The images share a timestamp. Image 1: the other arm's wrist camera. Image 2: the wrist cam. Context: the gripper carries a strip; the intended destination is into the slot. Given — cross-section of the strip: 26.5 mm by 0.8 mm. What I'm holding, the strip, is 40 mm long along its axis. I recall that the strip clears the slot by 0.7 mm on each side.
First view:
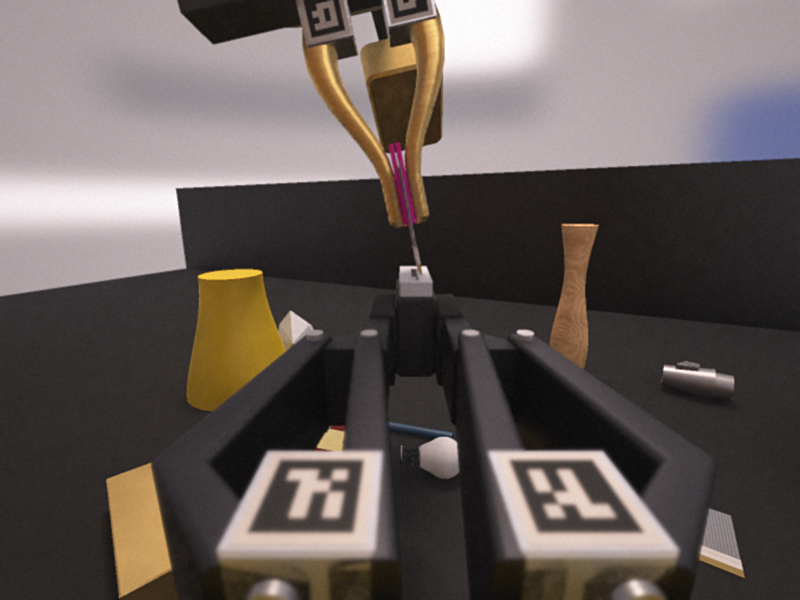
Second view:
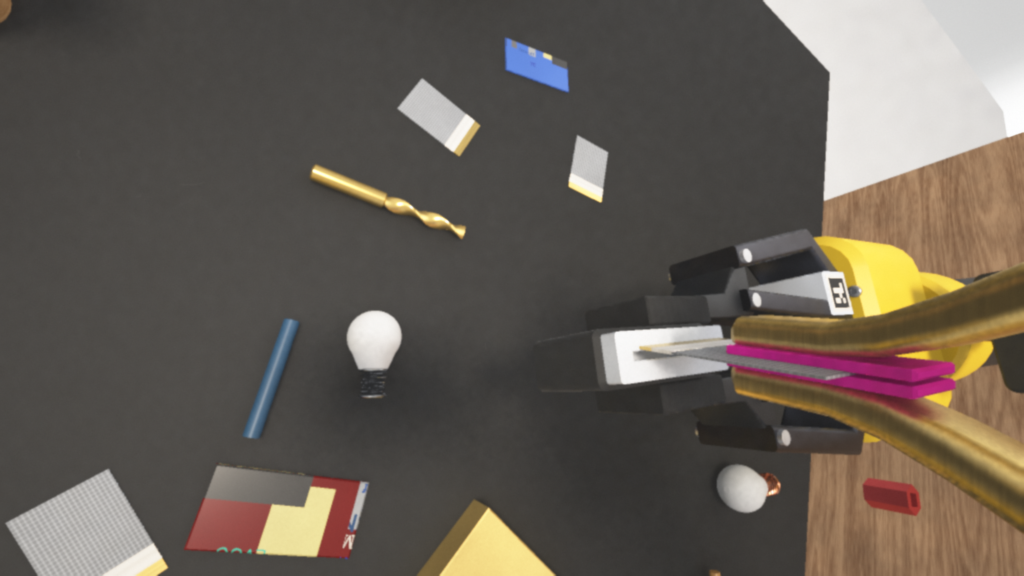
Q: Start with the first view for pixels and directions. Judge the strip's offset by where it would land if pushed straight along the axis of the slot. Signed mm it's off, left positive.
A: -2 mm

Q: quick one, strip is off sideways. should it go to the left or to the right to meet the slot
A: to the left

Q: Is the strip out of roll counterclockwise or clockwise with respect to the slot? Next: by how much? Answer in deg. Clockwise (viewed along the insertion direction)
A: counterclockwise, 1°

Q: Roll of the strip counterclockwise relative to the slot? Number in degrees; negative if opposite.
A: +1

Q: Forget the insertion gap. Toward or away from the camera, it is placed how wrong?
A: Too much toward the camera

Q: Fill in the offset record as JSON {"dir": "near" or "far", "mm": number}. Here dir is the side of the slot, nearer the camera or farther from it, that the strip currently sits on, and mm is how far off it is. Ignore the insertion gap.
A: {"dir": "near", "mm": 1}

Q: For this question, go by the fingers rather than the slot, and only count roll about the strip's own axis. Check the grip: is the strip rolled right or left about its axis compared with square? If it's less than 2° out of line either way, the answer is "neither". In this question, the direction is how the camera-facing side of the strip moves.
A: neither

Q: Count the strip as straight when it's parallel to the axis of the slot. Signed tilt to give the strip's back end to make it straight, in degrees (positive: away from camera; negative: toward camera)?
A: -3°

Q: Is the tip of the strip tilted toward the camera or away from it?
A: toward
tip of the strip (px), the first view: (419, 271)
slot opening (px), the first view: (414, 273)
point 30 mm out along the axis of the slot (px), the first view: (414, 196)
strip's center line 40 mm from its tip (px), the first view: (399, 168)
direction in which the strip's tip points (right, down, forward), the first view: [0.20, 0.97, 0.15]
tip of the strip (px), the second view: (681, 343)
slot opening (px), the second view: (675, 352)
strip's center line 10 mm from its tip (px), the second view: (715, 347)
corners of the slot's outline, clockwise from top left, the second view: (633, 351), (712, 344), (713, 352), (634, 360)
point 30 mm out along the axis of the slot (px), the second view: (802, 338)
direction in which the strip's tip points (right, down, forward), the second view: [-0.42, 0.01, 0.91]
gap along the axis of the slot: 1 mm
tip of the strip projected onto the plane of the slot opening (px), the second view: (677, 343)
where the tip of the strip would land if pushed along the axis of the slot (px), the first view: (419, 274)

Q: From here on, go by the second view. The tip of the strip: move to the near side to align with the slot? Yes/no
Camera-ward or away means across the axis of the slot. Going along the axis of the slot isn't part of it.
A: yes

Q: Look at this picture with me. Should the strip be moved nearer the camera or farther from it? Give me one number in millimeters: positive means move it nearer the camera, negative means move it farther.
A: +1 mm

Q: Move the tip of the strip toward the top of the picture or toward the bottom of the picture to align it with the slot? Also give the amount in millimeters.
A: down, 2 mm

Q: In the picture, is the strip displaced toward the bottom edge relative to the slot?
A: No
